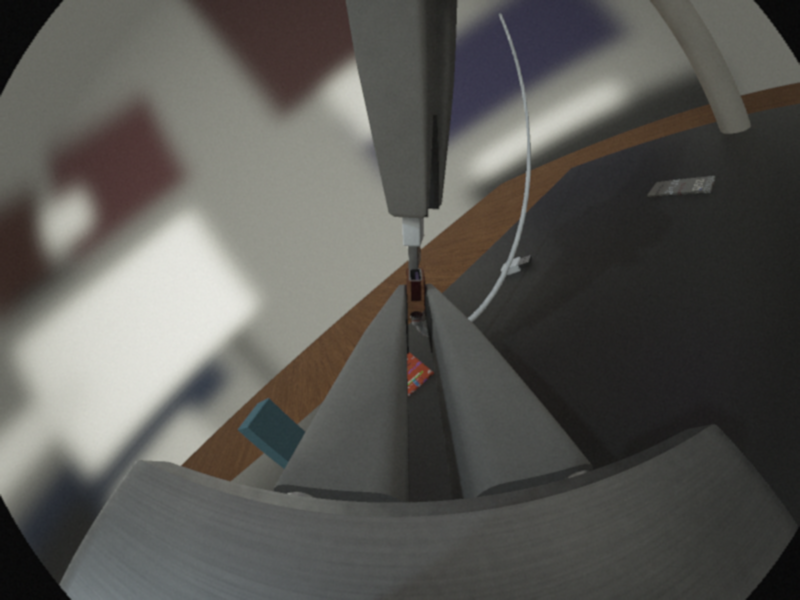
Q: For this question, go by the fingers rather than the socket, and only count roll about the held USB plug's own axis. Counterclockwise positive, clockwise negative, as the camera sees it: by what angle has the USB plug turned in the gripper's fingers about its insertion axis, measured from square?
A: 13°
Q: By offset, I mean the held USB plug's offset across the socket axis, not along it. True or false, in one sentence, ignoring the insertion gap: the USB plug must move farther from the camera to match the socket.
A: True, it must move farther from the camera.
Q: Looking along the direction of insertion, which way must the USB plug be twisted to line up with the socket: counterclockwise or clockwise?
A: counterclockwise
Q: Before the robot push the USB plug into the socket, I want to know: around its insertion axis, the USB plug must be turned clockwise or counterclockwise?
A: Counterclockwise
